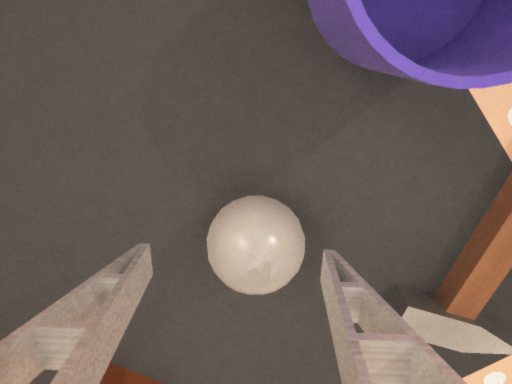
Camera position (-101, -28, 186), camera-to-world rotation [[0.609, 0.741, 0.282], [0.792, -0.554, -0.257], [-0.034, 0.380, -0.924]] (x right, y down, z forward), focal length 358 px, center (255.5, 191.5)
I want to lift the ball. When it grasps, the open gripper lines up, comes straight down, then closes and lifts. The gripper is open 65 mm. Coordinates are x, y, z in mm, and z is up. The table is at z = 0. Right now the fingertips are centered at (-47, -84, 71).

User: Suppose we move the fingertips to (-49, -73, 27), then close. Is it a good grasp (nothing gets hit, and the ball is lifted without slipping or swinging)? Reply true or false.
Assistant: false
